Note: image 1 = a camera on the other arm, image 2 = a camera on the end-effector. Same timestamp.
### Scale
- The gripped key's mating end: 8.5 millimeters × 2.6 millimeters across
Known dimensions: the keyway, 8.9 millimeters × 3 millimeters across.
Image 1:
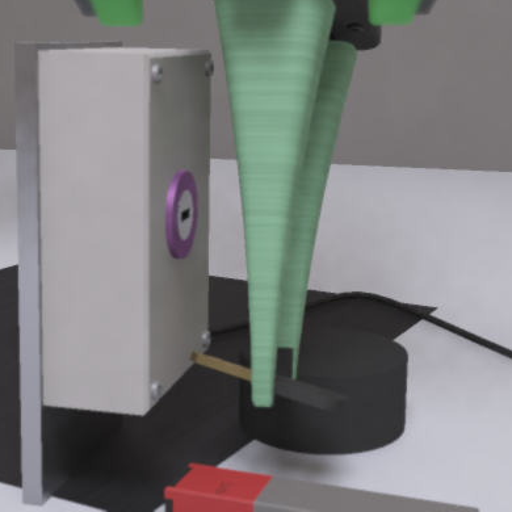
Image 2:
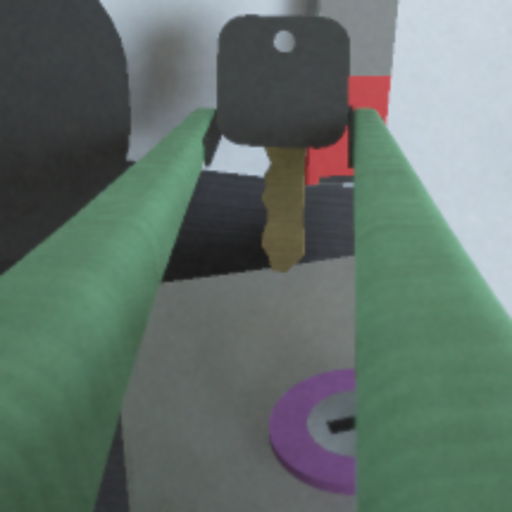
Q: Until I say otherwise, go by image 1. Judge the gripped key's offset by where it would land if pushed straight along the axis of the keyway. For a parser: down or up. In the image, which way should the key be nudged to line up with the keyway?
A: up
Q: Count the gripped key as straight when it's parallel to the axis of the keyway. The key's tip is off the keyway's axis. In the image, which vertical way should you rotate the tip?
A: Down
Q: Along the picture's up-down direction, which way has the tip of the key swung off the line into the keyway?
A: Upward
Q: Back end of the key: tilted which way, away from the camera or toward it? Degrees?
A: Toward the camera, 3°
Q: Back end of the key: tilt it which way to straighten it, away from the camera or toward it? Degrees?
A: Away from the camera, 3°
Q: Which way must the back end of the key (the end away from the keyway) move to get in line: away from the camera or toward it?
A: Away from the camera
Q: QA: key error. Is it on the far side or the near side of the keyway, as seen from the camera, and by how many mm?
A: Far side, 12.6 mm
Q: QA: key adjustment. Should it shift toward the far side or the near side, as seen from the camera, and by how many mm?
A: Near side, 12.6 mm
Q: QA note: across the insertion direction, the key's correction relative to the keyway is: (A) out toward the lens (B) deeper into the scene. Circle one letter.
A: A
